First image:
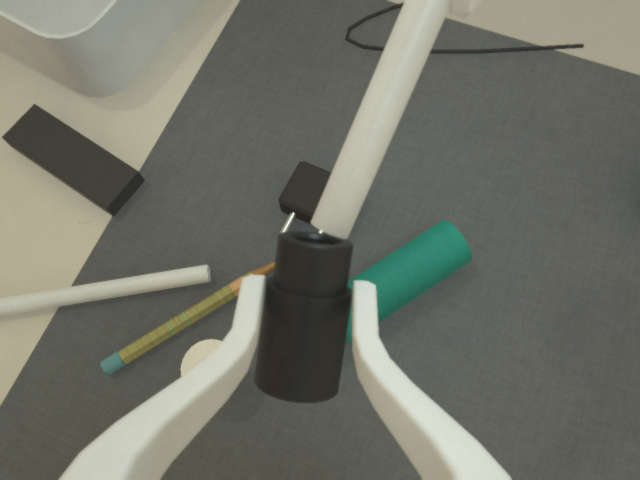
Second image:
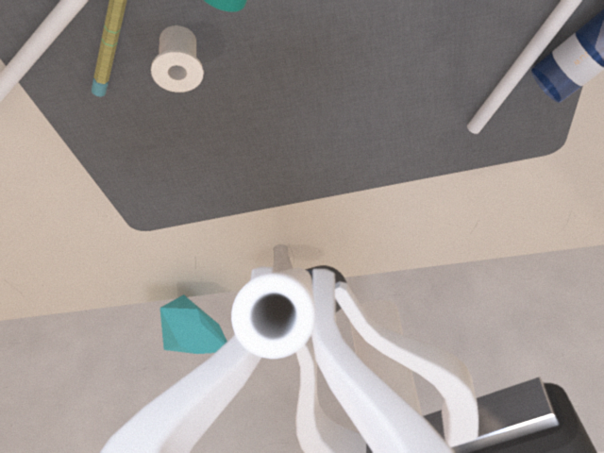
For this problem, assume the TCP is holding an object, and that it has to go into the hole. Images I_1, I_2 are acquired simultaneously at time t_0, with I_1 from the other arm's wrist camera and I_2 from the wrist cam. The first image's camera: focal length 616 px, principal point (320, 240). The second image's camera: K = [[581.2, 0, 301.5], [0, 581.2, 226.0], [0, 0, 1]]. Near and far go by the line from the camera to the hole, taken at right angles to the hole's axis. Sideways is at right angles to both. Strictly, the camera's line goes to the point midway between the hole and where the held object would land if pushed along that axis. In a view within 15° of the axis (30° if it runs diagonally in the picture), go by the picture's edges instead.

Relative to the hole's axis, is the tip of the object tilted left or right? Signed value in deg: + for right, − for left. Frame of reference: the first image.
-15
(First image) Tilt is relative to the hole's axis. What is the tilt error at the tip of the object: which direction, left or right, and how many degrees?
Left, 15°
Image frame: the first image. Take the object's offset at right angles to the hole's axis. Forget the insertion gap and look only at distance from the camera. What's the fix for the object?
Move it toward the camera.
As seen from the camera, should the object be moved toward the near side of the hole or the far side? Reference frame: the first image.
near
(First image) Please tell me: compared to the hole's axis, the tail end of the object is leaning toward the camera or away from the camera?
toward
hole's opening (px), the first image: (316, 238)
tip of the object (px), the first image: (329, 229)
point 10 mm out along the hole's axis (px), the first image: (321, 196)
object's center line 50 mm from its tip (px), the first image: (415, 31)
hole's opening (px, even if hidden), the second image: (299, 301)
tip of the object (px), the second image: (297, 281)
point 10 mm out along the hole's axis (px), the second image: (291, 305)
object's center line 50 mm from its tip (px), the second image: (293, 287)
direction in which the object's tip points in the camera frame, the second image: [0.01, 0.06, 1.00]
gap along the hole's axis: 0.001 m
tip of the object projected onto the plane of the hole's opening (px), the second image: (298, 281)
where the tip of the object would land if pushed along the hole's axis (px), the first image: (328, 235)
